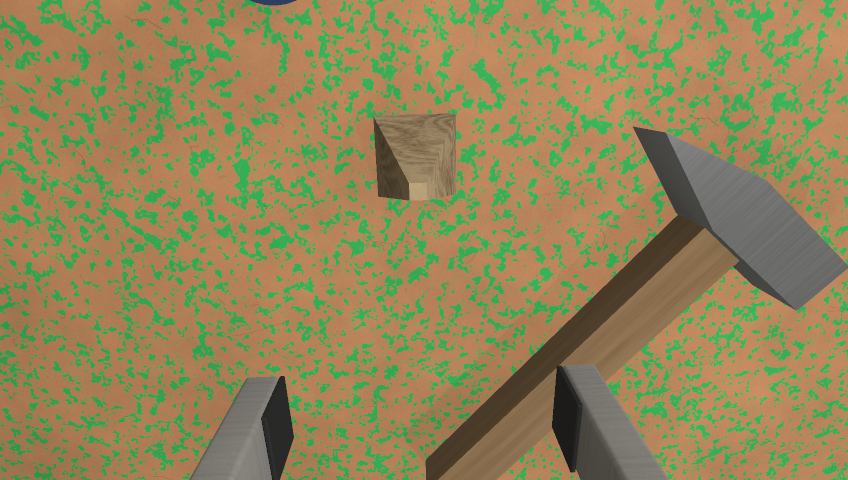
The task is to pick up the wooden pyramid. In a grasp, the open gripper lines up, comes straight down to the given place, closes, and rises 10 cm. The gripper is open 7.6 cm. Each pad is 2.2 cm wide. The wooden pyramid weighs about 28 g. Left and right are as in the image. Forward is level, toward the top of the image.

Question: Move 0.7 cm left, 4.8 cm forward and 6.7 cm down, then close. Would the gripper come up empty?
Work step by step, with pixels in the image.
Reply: Open fingertips: (304, 189) and (497, 183)
Their height above the table: 4.8 cm
Way in: clear.
The fingers overlap it by 2.9 cm from their tips.
Width at the pads: 1.8 cm
Once gripped, the pads press on it about 10° from head-on.
Weight: about 28 g
Center of mass: (416, 163), 0.2 cm horizontally from the middle of where it's gripped
The pads can hold that.
Answer: No
